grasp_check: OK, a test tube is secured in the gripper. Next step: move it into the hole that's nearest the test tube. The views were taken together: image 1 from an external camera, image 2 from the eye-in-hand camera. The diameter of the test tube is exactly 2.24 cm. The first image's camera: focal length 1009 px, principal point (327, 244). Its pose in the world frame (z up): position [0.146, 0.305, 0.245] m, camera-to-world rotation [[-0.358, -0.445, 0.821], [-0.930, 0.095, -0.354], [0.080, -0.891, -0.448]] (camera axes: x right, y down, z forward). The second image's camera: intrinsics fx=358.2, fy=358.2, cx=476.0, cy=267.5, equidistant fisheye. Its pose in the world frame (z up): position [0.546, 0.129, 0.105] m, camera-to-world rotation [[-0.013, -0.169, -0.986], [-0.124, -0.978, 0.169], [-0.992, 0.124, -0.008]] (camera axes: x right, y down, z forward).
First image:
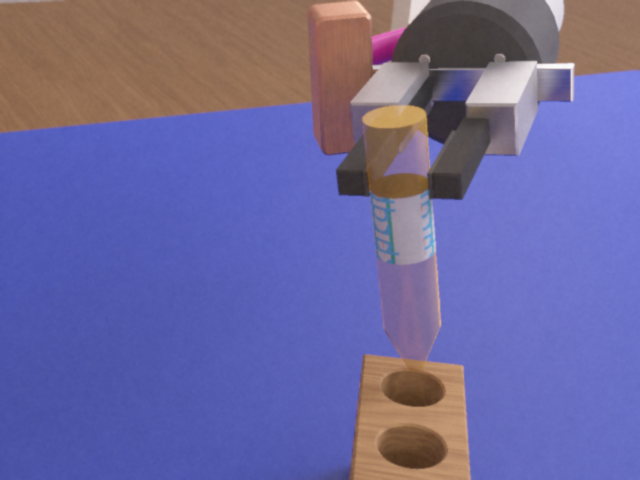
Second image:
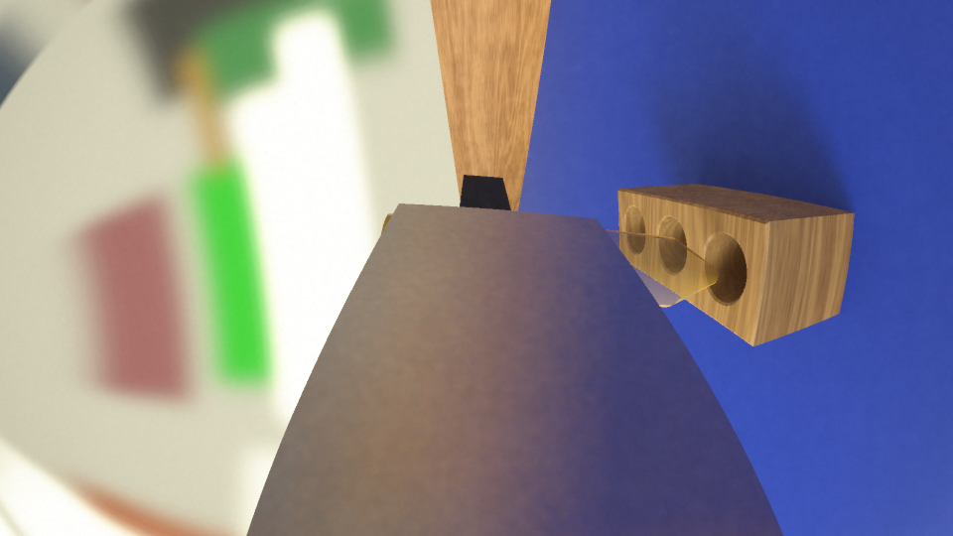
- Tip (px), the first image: (415, 368)
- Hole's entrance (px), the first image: (412, 386)
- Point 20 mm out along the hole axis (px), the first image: (418, 344)
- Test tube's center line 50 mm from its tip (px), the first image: (406, 257)
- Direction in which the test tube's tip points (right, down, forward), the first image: [0.11, 0.88, 0.45]
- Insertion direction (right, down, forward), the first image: [-0.08, 0.89, 0.45]
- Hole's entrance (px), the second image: (722, 268)
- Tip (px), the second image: (713, 275)
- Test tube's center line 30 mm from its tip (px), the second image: (641, 270)
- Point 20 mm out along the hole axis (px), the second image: (679, 276)
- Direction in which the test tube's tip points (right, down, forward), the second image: [1.00, 0.07, 0.04]
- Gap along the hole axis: 0.007 m
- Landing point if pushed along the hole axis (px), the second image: (727, 272)
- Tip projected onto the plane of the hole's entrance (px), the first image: (413, 382)

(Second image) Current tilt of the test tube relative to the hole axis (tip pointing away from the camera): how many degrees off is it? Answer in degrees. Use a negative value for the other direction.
3

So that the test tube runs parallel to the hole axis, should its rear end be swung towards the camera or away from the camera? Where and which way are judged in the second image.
Away

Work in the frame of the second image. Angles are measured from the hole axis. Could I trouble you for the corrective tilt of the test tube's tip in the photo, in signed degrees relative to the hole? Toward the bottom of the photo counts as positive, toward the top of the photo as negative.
-11°

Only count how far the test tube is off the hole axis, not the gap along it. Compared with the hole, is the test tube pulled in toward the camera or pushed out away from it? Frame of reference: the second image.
Pulled in

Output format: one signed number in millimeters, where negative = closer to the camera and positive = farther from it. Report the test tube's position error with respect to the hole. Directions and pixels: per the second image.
-3

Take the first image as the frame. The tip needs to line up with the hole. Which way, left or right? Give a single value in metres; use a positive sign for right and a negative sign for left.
0.000
